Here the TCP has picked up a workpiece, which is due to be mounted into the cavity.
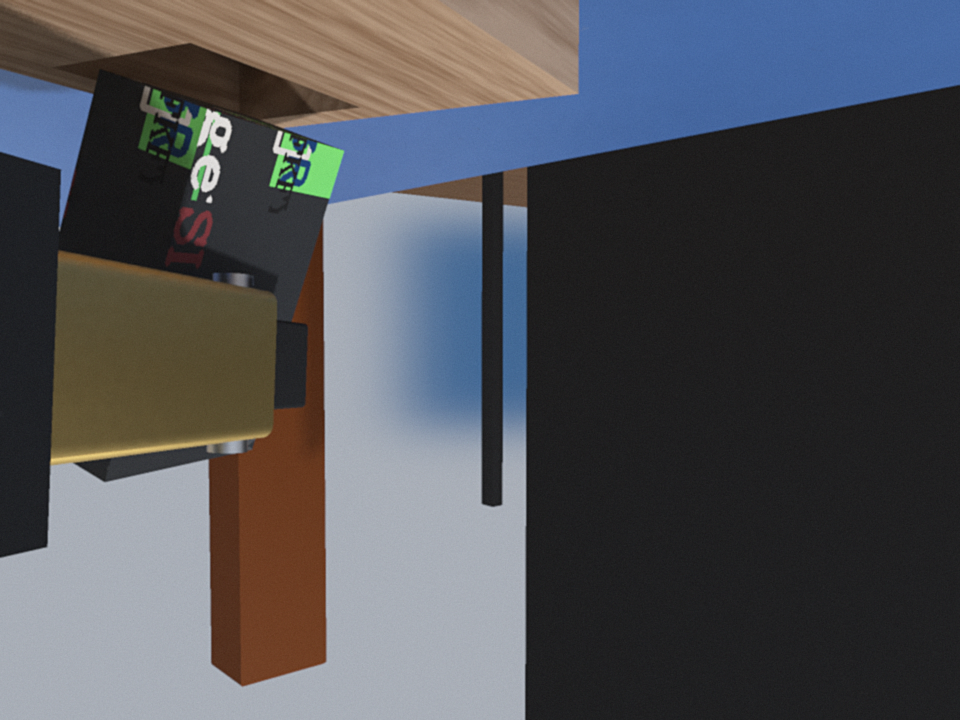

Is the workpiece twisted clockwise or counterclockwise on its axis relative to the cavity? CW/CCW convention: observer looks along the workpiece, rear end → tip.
Clockwise
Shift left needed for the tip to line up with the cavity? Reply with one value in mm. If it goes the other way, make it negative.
1.9
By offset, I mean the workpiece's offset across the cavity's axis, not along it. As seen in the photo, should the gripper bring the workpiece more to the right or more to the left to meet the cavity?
It should bring it more to the left.
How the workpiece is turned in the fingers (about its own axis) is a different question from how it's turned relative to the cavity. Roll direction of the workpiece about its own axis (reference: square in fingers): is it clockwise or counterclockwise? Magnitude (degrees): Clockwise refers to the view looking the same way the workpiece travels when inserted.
Counterclockwise, 5°
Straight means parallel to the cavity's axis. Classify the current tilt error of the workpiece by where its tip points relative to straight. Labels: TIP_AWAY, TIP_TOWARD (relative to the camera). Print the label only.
TIP_TOWARD
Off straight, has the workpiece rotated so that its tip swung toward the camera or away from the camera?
Toward the camera
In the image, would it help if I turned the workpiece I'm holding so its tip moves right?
No
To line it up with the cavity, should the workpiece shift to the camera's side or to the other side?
the other side
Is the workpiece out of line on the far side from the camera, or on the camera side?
On the camera side, 1.6 mm.
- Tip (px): [232, 113]
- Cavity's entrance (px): [219, 89]
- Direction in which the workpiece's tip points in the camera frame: [0.33, -0.92, -0.20]
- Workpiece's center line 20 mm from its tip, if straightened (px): [233, 246]
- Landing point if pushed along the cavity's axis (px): [232, 87]
